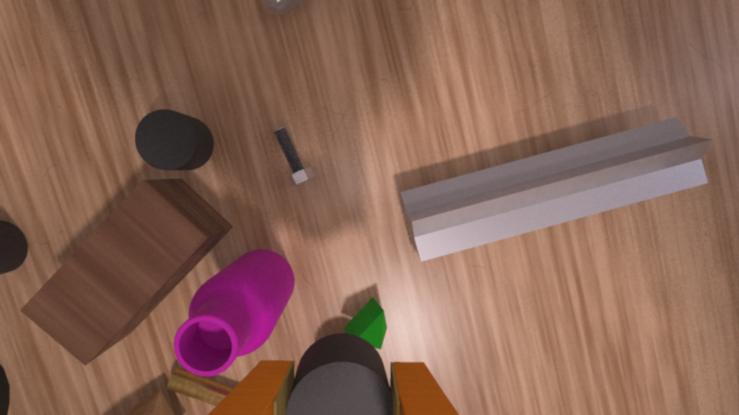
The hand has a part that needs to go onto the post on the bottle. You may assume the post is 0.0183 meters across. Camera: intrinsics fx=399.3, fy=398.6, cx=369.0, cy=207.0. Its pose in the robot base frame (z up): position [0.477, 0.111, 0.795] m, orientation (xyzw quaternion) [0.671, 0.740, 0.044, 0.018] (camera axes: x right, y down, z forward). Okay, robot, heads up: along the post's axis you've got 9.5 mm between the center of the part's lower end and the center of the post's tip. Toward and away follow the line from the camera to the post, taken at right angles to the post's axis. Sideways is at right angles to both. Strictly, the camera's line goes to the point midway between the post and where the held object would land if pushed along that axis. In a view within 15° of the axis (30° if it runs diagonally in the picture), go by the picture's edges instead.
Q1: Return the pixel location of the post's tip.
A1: (205, 346)
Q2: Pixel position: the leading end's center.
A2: (341, 377)
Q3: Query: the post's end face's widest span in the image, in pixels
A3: 65 px
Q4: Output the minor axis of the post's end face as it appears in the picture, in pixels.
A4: 61 px
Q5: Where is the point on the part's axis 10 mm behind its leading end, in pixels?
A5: (341, 395)
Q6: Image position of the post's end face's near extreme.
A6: (217, 318)
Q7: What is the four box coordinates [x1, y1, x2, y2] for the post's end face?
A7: [173, 315, 237, 376]
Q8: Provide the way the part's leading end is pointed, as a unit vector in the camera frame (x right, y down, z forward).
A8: [-0.07, -0.01, 1.00]
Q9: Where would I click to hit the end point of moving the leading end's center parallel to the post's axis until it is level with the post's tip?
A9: (342, 360)
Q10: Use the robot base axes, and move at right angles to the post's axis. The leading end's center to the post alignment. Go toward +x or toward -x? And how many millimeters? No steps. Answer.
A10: -x, 1 mm
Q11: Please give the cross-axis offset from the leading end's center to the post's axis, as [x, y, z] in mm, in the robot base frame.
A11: [-0.8, -39.2, 0.0]
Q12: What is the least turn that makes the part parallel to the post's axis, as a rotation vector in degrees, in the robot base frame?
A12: [2, 5, 0]
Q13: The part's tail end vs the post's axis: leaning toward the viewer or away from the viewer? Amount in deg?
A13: Toward, 5°
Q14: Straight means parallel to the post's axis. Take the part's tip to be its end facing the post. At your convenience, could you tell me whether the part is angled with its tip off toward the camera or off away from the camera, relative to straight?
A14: Away
